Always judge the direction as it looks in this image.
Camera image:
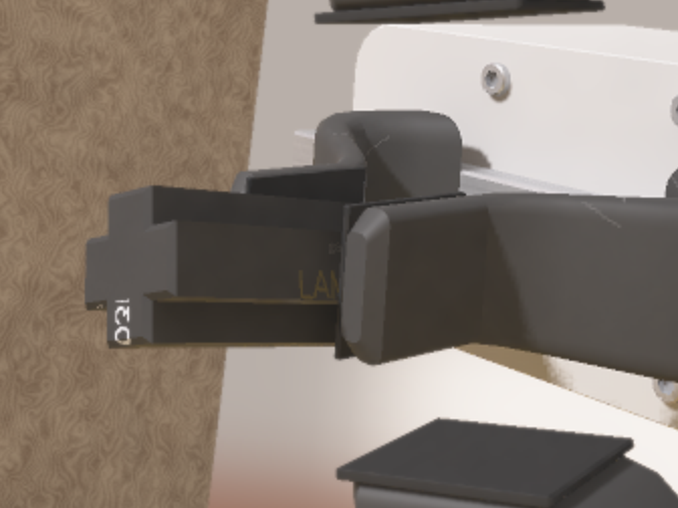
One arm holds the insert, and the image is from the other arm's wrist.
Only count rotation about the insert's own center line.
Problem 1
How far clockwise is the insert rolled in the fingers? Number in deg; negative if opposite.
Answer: -19
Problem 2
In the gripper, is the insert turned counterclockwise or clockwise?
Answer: Counterclockwise
